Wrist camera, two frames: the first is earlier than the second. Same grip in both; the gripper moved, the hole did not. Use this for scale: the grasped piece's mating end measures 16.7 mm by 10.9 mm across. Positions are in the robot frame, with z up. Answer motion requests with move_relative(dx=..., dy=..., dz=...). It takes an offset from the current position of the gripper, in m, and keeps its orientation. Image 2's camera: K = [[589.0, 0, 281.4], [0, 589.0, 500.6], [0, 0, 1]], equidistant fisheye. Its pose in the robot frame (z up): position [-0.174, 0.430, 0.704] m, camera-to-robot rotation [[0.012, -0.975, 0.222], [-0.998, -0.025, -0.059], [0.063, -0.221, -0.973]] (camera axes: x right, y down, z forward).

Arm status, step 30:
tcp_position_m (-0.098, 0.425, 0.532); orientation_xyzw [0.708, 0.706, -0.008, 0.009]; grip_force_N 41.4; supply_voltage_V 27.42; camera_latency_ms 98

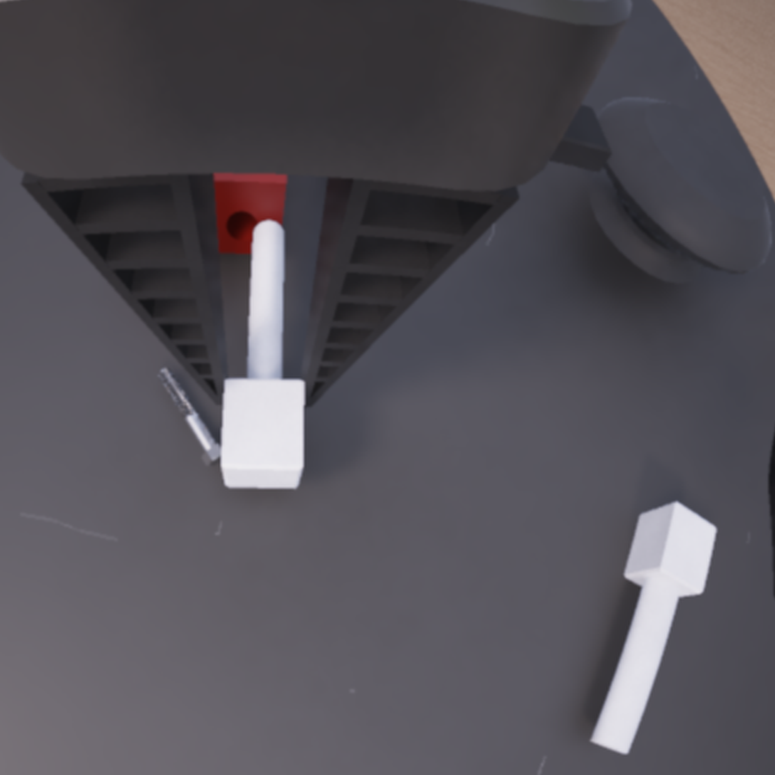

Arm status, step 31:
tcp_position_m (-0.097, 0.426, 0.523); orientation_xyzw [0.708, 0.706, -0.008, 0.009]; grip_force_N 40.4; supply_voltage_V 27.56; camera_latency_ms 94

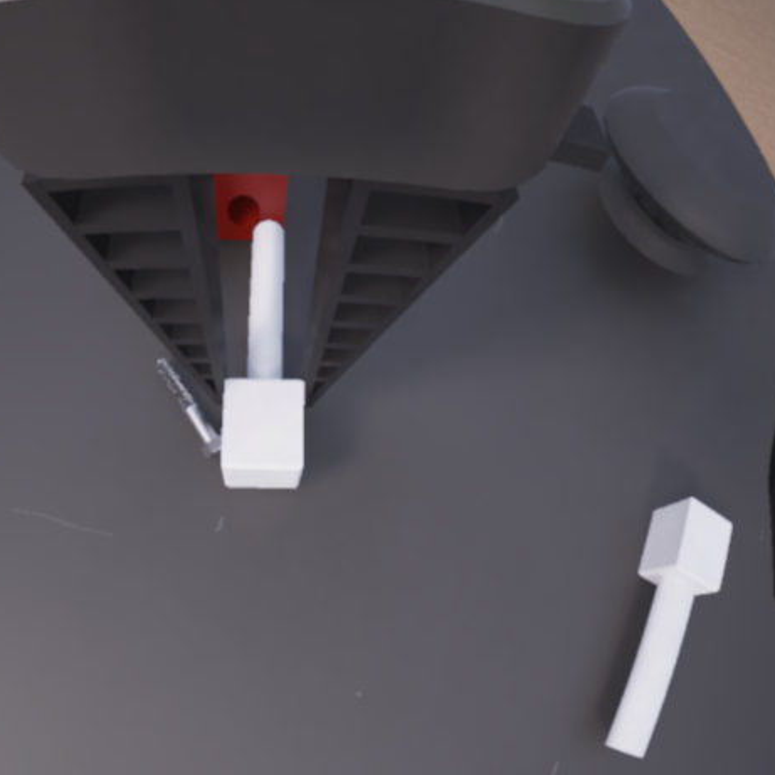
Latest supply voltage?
27.56 V
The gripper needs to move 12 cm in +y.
move_relative(dx=0.000, dy=0.120, dz=0.000)
